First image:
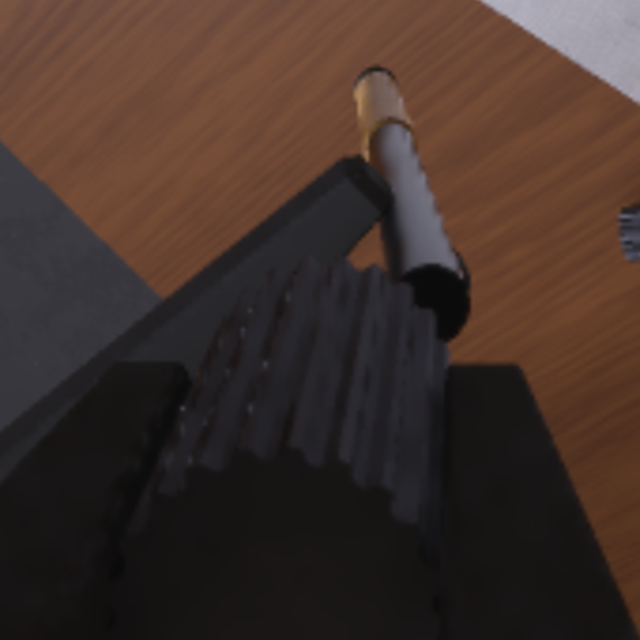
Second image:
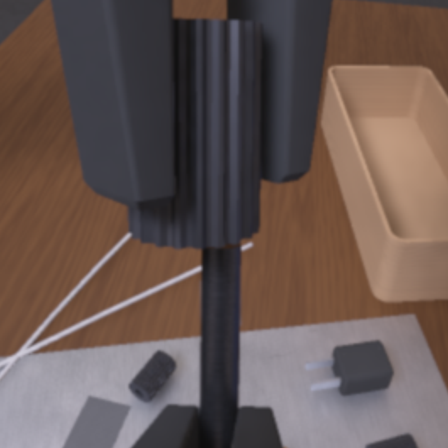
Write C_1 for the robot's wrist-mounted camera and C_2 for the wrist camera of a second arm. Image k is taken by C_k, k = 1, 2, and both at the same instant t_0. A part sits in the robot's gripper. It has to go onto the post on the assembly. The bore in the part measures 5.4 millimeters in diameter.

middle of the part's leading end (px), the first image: [329, 379]
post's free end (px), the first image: [431, 304]
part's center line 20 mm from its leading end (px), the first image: [284, 577]
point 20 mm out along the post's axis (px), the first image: [460, 419]
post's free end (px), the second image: [221, 245]
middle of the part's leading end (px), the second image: [195, 228]
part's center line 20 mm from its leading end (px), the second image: [194, 52]
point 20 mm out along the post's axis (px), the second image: [223, 87]
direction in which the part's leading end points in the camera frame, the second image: [-0.02, 0.99, 0.15]
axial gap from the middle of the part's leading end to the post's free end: 0.0032 m
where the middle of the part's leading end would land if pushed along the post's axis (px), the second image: [194, 255]
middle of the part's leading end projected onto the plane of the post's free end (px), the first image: [329, 362]
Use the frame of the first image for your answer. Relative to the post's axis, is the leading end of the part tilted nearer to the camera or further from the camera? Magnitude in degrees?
nearer, 5.5 degrees
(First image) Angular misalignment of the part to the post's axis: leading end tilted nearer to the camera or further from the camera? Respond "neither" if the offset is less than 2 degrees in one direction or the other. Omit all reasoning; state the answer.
nearer
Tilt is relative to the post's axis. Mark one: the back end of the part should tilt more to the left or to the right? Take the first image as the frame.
right
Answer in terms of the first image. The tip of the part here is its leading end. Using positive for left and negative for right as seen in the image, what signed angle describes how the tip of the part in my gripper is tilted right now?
-6.2°
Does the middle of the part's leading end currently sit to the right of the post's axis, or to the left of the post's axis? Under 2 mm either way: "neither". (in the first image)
left
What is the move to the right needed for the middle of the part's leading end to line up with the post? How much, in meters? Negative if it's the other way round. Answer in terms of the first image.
0.0068
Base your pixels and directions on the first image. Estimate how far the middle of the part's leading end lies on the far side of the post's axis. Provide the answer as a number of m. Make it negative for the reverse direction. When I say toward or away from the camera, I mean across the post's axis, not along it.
0.0025
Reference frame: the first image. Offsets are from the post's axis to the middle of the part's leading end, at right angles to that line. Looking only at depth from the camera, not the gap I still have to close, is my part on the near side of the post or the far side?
It's on the far side.
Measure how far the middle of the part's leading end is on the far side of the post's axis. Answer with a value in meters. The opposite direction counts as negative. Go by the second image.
-0.0065
